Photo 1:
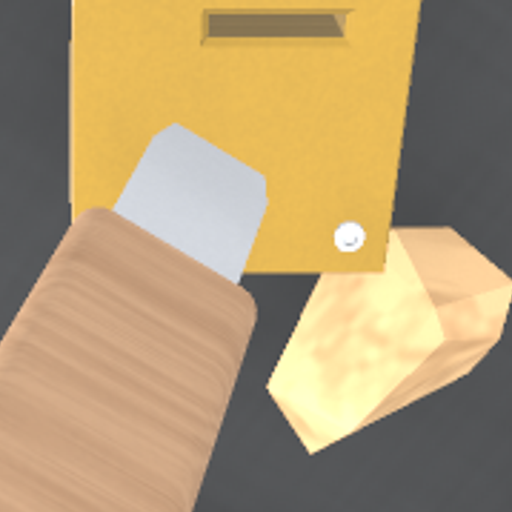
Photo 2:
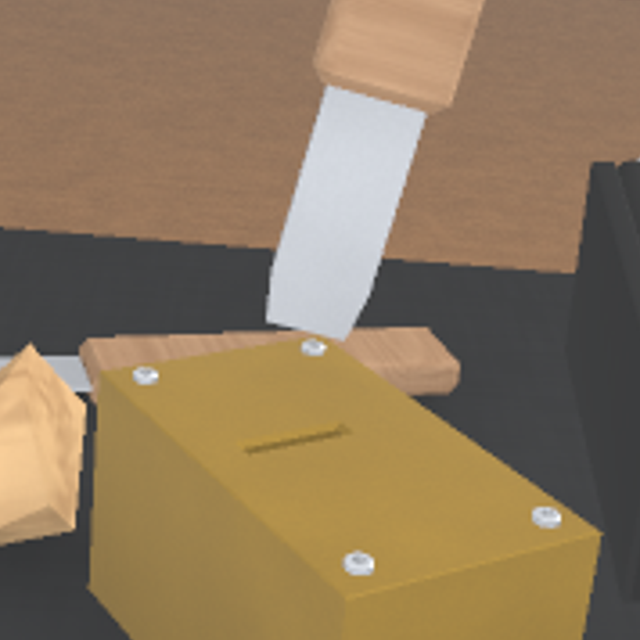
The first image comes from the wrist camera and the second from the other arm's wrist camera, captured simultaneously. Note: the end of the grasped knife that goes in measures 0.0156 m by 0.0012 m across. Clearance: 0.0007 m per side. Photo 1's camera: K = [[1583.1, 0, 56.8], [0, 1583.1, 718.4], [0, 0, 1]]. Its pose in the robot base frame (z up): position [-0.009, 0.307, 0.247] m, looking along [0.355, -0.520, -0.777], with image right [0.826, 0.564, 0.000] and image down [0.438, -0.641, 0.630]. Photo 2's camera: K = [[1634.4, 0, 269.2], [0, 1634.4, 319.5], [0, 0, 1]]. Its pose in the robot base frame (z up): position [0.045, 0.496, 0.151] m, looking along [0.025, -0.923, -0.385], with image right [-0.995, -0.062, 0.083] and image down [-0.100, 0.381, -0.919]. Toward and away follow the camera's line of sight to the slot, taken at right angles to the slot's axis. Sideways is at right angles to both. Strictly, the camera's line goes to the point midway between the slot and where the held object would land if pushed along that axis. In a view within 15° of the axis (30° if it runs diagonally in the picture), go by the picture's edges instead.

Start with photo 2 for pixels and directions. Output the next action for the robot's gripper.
Tilt the grasped knife's rear end 11.1 degrees to the left and 8.2 degrees nearer to the camera, pivoting on its tip. Roll it 26.3 degrees anticlockwise, as seen from its rear end. Shift the grasped knife 13.4 mm nearer to the camera. Then push it straight in.
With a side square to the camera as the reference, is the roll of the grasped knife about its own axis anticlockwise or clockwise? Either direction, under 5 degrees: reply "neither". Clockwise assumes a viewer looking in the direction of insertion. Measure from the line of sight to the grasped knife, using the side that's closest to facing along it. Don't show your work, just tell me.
Anticlockwise
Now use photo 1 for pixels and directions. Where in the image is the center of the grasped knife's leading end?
[219, 151]
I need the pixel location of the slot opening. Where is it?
[277, 27]
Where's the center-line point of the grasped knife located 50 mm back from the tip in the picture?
[137, 328]
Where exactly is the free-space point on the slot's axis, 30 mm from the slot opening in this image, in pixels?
[307, 107]
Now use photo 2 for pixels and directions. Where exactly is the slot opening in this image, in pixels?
[295, 437]
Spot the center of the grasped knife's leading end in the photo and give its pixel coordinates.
[305, 330]
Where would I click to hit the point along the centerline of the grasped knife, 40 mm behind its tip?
[381, 82]
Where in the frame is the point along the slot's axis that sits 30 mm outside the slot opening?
[313, 250]
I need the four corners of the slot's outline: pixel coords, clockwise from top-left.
[242, 443], [337, 424], [346, 431], [250, 450]
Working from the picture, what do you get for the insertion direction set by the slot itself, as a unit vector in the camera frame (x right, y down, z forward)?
[-0.08, 0.92, 0.38]
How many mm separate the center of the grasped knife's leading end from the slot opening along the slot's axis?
11.8 mm
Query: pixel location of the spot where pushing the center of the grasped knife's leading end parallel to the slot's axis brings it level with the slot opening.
[298, 399]
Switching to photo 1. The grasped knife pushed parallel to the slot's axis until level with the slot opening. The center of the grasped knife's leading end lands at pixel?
[211, 119]
